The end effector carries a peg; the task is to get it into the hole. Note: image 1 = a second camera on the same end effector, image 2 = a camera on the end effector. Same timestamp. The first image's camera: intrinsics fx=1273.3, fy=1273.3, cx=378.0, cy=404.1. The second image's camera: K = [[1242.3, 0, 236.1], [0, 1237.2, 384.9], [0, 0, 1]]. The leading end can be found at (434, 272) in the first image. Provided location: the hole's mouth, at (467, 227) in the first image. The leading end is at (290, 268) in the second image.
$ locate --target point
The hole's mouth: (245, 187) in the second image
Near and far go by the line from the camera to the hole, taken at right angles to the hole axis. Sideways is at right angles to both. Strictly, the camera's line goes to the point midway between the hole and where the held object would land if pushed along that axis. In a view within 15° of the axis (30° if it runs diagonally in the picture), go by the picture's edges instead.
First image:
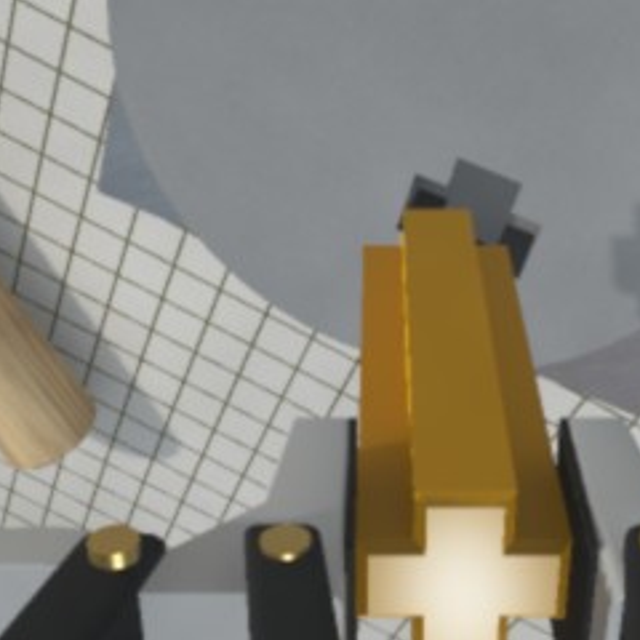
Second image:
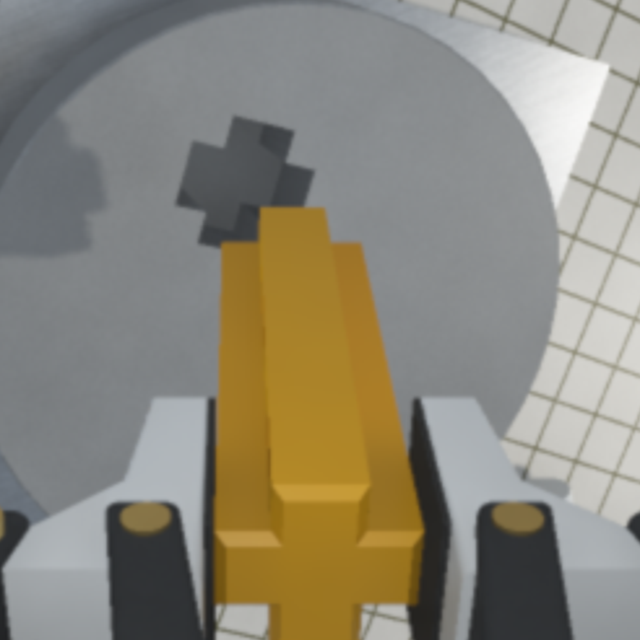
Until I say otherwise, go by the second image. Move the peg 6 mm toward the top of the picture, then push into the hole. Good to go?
No. Swing the peg's rear end 16° right and 7° toward the top of the picture, pivoting on its leading end. Roll it 18° clockwise, as seen from its rear end. Then make that move, and push it straight in.
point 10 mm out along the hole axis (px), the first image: (454, 255)
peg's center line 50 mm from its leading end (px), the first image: (449, 445)
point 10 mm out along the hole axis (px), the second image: (262, 202)
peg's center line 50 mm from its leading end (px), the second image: (305, 438)
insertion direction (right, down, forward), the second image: [-0.27, -0.38, 0.88]
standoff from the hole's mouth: 27 mm
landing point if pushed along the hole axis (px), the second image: (243, 222)
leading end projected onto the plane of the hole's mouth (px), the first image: (472, 194)
